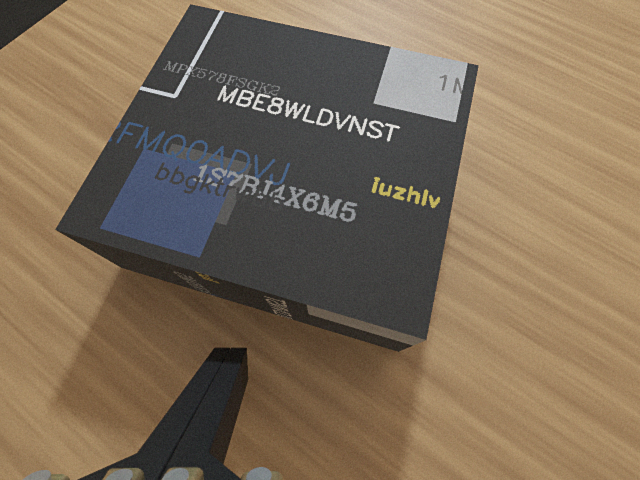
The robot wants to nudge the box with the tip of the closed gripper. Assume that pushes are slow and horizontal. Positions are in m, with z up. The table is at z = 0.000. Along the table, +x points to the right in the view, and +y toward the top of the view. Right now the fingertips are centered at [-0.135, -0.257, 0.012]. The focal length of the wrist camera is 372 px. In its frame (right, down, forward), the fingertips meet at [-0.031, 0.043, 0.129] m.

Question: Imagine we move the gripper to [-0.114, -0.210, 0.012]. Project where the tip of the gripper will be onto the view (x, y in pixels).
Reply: [294, 238]

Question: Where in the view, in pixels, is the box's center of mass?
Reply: [290, 171]

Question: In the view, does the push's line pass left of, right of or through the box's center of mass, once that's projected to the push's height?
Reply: Right of it

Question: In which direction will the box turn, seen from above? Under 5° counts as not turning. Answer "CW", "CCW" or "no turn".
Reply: CCW

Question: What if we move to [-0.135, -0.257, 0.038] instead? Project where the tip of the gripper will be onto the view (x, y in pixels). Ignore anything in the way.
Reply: [210, 359]

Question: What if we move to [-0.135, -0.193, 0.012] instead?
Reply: [244, 200]

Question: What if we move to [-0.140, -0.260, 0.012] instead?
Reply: [217, 373]
